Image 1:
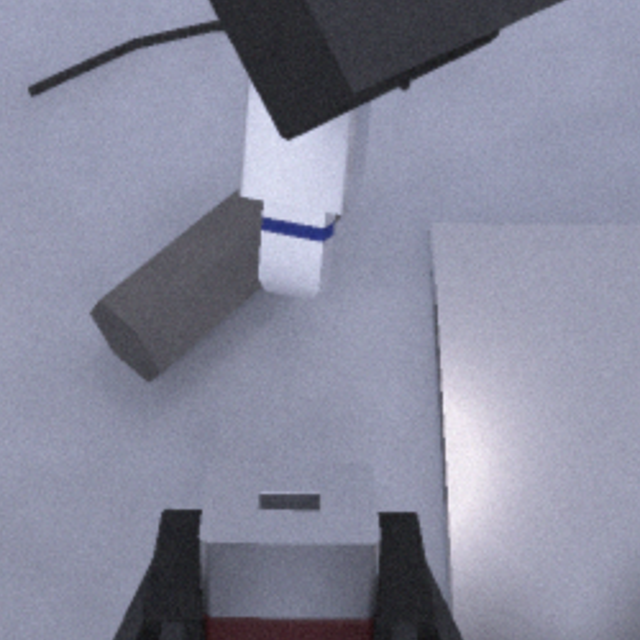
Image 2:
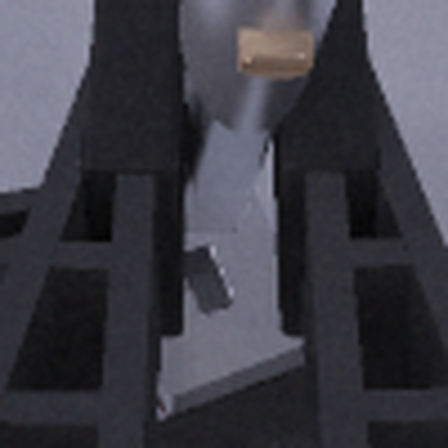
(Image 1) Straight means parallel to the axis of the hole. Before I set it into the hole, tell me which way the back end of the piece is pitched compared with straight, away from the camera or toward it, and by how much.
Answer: Away from the camera by 5°
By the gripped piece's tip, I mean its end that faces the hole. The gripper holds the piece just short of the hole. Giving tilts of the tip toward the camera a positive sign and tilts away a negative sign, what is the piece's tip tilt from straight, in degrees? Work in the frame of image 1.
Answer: +5°
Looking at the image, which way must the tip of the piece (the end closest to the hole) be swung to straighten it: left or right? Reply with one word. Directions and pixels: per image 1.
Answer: right
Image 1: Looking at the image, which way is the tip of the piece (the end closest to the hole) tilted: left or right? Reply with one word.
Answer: left
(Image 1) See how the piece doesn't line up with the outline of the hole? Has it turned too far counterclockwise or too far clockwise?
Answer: clockwise
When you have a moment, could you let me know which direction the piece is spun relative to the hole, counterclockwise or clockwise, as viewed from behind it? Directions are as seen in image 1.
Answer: Clockwise
